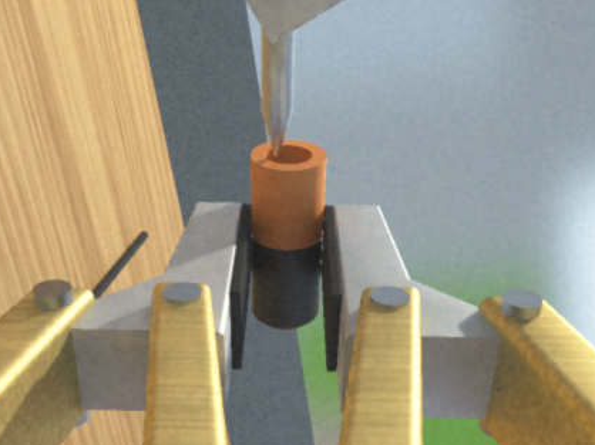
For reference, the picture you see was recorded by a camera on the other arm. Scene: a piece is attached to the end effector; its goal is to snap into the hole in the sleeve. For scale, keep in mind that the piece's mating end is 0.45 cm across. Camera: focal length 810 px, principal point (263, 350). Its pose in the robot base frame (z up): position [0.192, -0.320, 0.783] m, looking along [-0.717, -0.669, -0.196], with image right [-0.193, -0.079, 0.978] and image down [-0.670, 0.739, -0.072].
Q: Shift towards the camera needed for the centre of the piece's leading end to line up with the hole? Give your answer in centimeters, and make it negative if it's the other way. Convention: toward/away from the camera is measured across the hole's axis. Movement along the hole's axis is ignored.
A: -0.07
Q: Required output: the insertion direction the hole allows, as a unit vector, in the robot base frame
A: [-0.97, 0.19, -0.18]
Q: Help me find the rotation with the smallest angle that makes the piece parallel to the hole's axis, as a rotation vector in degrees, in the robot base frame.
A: [0, 0, 0]
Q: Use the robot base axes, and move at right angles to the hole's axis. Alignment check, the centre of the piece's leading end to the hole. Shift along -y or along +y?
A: -y
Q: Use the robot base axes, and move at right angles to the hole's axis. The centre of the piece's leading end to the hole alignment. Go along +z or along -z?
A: +z
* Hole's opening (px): (288, 154)
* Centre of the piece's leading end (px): (276, 155)
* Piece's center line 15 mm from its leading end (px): (277, 50)
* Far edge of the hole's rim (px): (288, 145)
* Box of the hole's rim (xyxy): [265, 145, 312, 164]
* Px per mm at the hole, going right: 6.8
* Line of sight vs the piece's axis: 67°
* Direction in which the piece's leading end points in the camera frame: [0.00, 0.80, 0.60]
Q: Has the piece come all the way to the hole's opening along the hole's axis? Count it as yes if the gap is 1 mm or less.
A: Yes
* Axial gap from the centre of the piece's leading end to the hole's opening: 0.02 cm
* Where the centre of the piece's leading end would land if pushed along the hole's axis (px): (276, 156)
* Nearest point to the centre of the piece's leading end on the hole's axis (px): (288, 153)
